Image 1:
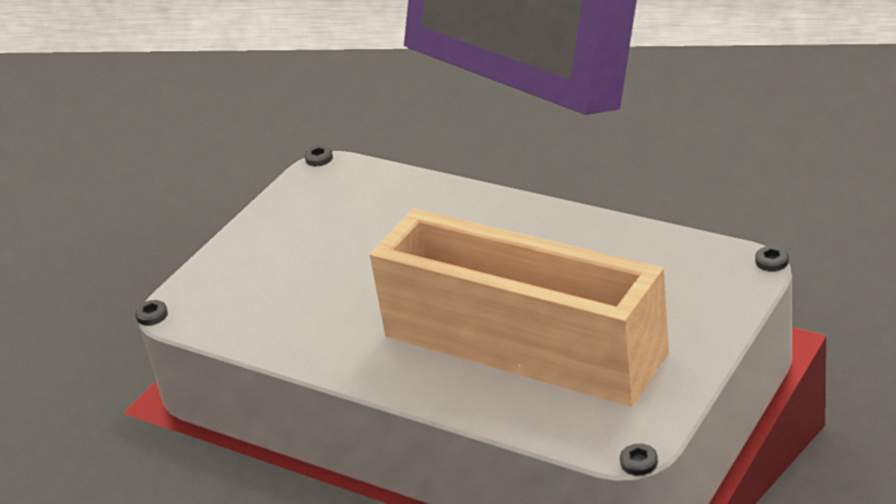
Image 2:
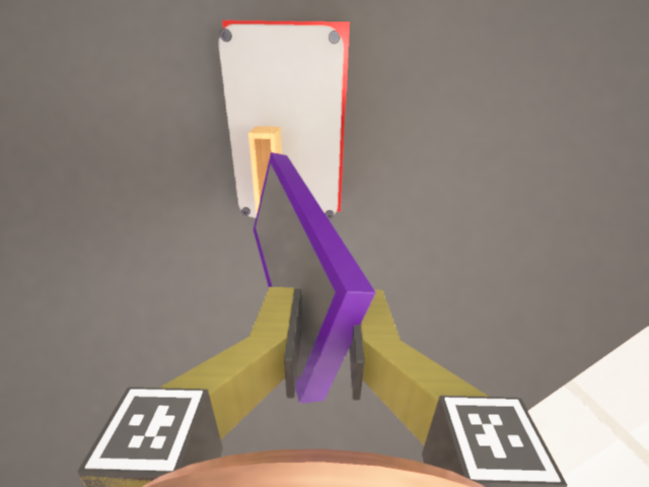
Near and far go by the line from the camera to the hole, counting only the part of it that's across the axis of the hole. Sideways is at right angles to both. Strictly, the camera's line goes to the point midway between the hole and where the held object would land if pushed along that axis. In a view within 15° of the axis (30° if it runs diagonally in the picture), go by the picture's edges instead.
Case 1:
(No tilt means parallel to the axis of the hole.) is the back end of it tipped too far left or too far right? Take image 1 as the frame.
right
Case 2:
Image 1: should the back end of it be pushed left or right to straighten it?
left
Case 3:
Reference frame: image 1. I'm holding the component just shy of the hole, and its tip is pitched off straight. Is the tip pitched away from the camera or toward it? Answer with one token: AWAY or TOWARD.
TOWARD
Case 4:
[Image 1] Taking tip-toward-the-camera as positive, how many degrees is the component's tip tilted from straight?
15 degrees
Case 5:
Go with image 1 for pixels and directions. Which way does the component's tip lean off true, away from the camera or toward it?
Toward
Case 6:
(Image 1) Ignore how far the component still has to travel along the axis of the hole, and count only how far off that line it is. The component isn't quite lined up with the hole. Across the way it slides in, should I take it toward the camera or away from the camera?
toward
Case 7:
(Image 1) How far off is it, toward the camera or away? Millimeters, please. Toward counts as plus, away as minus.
-8.9 mm
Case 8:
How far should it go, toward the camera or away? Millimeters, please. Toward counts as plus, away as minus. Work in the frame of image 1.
+8.9 mm
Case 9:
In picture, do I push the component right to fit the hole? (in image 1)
No
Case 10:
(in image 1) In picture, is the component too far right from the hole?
Yes
